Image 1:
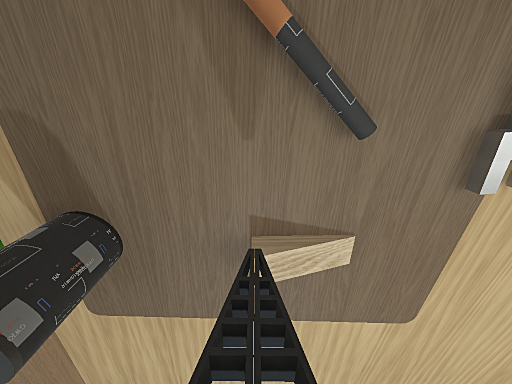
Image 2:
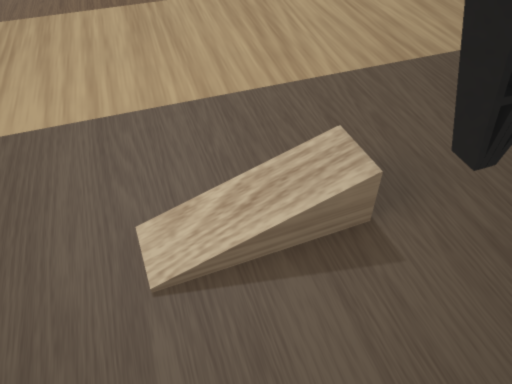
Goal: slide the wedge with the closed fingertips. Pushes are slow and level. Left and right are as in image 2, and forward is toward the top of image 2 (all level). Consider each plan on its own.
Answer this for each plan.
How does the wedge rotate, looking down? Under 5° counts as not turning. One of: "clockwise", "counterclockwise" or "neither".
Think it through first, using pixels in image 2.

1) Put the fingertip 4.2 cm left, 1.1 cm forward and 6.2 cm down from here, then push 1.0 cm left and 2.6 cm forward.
Center of mass: (282, 201)
Path: (316, 253) to (288, 209)
The line of the push goes through the center of mass.
That leaves almost no lever to turn it.
Answer: neither

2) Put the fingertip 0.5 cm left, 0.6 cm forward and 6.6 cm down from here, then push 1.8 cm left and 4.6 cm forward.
Center of mass: (282, 201)
Path: (402, 266) to (344, 192)
Looking along the push, its line passes 3.3 cm right of the center of mass.
Pushing on the right turns it counterclockwise.
Answer: counterclockwise

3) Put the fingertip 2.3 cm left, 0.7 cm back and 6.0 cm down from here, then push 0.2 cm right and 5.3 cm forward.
Center of mass: (282, 201)
Path: (368, 286) to (351, 192)
Looking along the push, its line passes 3.3 cm right of the center of mass.
Pushing on the right turns it counterclockwise.
Answer: counterclockwise

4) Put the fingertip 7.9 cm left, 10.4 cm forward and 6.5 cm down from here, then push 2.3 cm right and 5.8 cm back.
Center of mass: (282, 201)
Path: (238, 130) to (280, 200)
Looking along the push, its line passes 0.1 cm right of the center of mass.
That leaves almost no lever to turn it.
Answer: neither

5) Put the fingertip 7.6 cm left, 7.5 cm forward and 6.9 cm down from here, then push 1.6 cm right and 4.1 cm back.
Center of mass: (282, 201)
Path: (241, 167) to (272, 222)
Looking along the push, its line passes 0.8 cm right of the center of mass.
Pushing on the right turns it counterclockwise.
Answer: counterclockwise

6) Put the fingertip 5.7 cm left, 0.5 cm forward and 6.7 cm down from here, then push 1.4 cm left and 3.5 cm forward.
Center of mass: (282, 201)
Path: (281, 272) to (250, 212)
Looking along the push, its line passes 1.6 cm left of the center of mass.
Pushing on the left turns it clockwise.
Answer: clockwise
